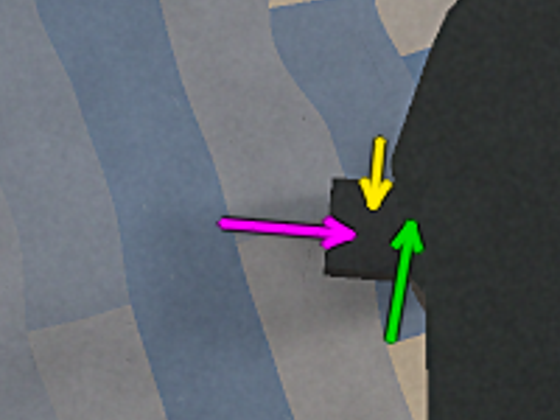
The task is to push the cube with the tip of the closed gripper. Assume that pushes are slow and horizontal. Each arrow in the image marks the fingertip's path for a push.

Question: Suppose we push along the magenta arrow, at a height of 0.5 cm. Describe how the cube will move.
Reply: It slides along with almost no turn.
